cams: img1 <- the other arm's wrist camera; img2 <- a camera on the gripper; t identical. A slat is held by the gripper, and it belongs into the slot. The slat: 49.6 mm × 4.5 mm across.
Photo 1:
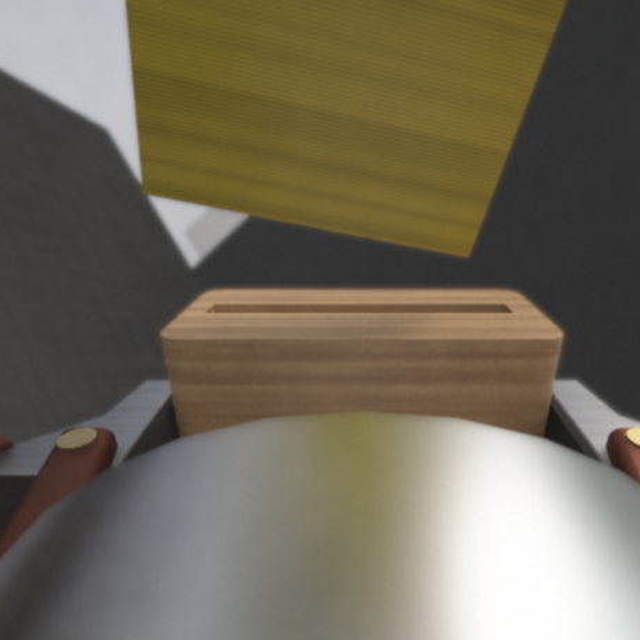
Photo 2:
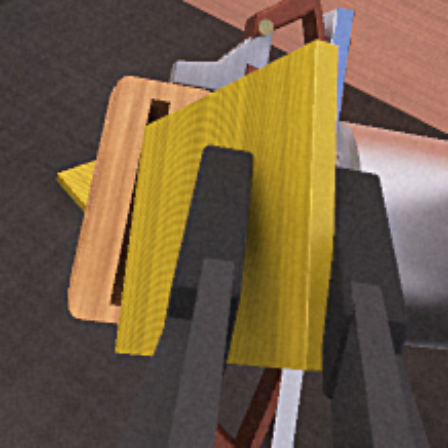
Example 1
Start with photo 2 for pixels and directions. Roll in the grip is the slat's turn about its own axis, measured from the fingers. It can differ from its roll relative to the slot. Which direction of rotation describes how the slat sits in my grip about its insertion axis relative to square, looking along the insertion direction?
Counterclockwise
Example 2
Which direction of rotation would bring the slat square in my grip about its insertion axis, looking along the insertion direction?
Clockwise
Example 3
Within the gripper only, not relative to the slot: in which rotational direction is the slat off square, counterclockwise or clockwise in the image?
Counterclockwise
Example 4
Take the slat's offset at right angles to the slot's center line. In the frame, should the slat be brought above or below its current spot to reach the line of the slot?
Above
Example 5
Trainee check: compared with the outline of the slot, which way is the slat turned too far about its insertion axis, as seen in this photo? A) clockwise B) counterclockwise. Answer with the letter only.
B
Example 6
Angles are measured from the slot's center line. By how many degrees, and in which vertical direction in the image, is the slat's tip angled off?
9.2° down
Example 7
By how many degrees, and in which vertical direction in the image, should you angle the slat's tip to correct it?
9.2° up
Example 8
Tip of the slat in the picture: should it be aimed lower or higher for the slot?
higher
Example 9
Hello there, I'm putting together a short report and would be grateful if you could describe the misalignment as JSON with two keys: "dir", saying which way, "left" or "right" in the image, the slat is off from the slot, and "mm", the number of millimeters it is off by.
{"dir": "left", "mm": 1.1}
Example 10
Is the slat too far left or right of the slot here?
left
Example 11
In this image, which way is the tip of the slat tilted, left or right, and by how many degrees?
Left, 16.4 degrees
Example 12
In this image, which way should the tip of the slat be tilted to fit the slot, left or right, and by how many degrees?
Right, 16.4 degrees
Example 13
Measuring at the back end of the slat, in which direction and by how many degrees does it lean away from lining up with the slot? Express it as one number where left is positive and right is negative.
-16.4°
